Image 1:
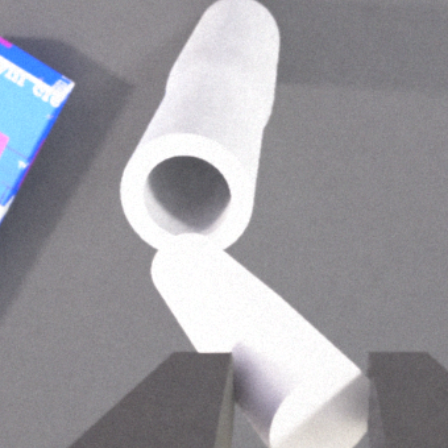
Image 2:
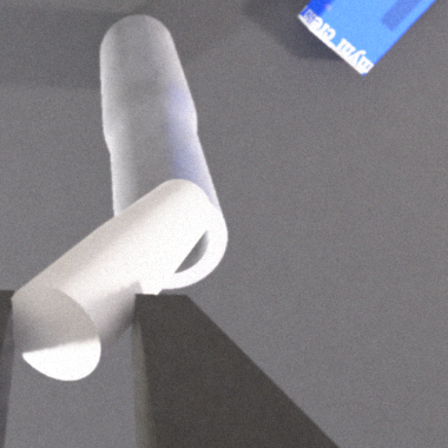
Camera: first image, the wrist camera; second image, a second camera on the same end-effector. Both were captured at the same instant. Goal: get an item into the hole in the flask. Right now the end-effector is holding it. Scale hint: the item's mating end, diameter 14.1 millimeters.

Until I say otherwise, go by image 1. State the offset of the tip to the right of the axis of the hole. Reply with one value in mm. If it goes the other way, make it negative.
+3.0
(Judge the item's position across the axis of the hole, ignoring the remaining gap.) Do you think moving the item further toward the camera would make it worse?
No
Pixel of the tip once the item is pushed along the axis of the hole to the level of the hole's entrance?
(189, 251)
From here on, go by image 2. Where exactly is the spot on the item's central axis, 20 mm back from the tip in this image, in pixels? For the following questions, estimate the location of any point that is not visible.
(133, 255)
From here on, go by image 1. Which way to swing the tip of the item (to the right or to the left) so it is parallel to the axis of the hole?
right
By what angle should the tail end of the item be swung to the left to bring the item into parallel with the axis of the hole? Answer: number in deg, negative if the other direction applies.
+27
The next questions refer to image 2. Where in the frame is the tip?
(180, 209)
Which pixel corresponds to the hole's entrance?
(171, 242)
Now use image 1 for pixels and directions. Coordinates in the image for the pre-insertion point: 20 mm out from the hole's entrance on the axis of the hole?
(170, 249)
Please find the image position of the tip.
(185, 266)
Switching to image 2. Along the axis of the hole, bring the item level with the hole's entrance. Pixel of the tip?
(178, 196)
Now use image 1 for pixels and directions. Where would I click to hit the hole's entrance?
(187, 197)
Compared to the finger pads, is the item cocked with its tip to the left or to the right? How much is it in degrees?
left, 29°
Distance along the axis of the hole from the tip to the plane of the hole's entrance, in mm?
5.5 mm
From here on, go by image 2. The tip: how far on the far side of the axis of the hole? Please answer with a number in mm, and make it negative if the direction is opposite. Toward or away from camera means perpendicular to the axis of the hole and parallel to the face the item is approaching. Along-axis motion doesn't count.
-9.4
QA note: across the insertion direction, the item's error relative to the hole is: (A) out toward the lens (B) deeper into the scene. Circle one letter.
A
